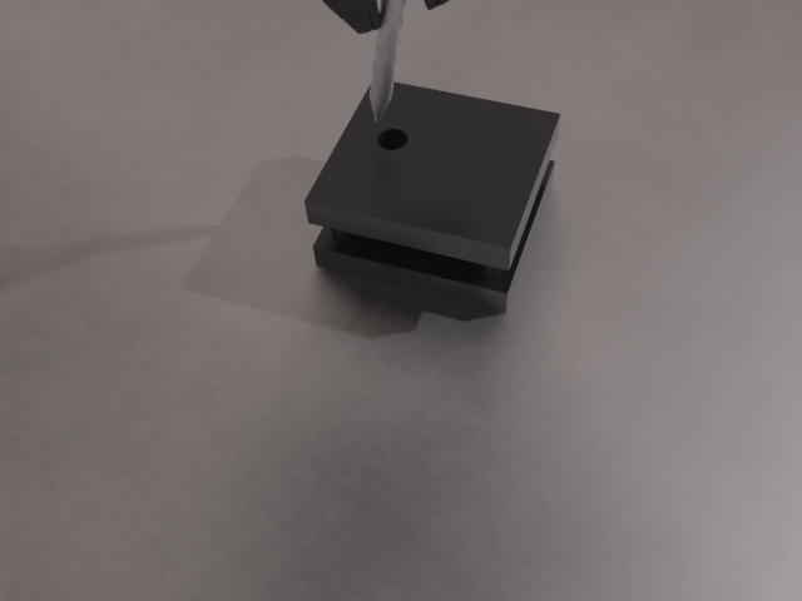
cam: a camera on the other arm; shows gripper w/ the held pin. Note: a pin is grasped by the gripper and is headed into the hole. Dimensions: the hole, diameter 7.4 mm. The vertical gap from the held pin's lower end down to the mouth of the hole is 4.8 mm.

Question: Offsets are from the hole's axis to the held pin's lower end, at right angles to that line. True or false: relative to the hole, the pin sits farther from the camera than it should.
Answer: True
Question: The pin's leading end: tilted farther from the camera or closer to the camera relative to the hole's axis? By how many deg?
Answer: 2 degrees closer
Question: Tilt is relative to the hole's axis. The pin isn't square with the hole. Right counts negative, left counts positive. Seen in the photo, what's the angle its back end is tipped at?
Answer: -10°
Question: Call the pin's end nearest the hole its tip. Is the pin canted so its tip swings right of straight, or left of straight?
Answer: Left
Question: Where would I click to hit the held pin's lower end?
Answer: (377, 122)
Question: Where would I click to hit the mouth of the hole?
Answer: (392, 139)
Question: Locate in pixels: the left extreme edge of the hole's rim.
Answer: (376, 140)
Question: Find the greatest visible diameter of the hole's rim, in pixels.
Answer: 31
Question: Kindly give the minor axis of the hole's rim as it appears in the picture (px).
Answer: 21
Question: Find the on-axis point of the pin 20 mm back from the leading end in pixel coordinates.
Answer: (386, 51)
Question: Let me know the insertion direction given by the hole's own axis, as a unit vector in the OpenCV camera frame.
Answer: [0.05, 0.61, 0.79]
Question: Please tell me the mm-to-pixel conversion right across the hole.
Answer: 4.2
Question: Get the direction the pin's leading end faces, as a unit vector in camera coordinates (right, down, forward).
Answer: [-0.12, 0.64, 0.76]
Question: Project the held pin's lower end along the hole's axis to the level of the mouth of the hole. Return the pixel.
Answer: (378, 137)
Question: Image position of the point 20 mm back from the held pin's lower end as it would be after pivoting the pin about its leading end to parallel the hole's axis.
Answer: (370, 52)
